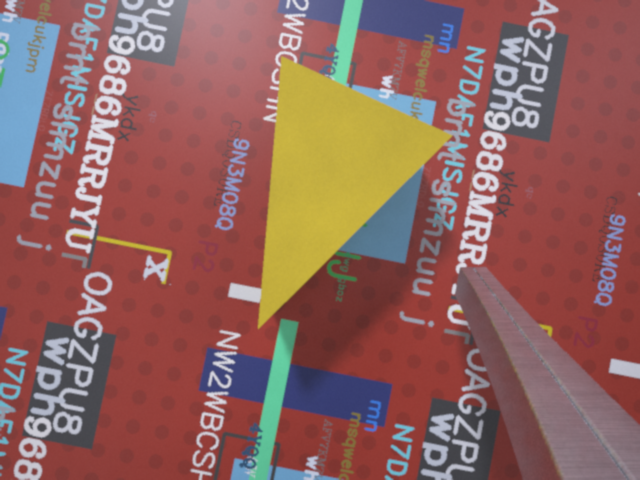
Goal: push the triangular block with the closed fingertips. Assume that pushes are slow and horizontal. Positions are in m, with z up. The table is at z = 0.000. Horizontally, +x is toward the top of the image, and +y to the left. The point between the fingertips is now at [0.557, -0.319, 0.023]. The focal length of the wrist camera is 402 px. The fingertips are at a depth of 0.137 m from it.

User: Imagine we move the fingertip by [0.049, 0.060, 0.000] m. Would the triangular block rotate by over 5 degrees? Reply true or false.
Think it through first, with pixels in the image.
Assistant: The push goes from [468, 279] to [293, 136].
In the image, it goes mostly left.
The center of mass is at [328, 183].
The push's line passes above the center of mass.
Pushing left, above the center of mass, turns it counterclockwise.
Answer: true

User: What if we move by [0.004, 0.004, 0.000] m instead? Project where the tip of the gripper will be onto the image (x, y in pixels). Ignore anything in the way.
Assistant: [458, 267]
